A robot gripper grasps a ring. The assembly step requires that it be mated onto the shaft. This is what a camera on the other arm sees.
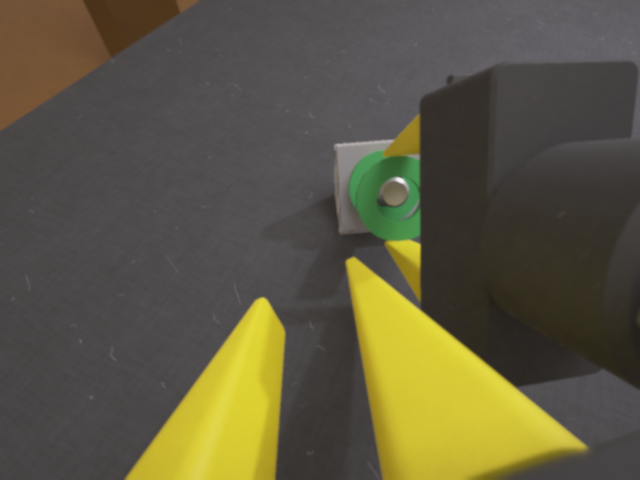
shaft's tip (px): (395, 193)
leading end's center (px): (397, 198)
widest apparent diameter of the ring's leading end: 85 px
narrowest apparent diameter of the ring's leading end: 81 px
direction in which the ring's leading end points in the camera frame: [0.00, -0.22, 0.98]
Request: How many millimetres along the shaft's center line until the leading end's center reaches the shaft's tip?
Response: Hard to tell from nearly end-on: roughly 0 to 14 mm. A look from the side would settle it.
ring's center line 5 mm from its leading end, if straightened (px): (398, 199)
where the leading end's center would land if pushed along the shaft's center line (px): (395, 197)
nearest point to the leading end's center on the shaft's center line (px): (396, 194)
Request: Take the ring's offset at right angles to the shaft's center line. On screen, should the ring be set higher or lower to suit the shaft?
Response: higher
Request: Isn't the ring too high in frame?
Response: No
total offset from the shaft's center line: 3 mm
